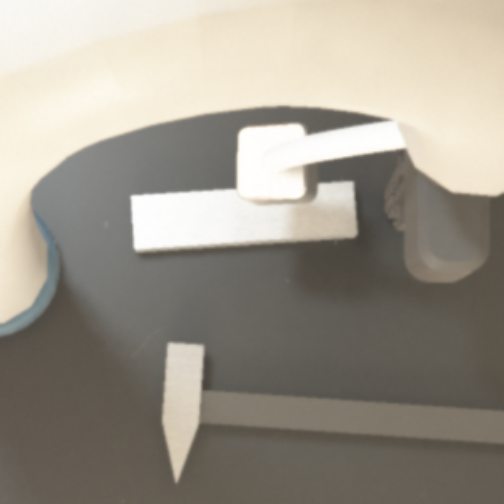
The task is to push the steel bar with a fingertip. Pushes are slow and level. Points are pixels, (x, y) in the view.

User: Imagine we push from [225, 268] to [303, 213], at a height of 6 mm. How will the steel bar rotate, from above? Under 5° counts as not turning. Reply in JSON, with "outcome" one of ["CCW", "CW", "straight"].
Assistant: {"outcome": "CCW"}
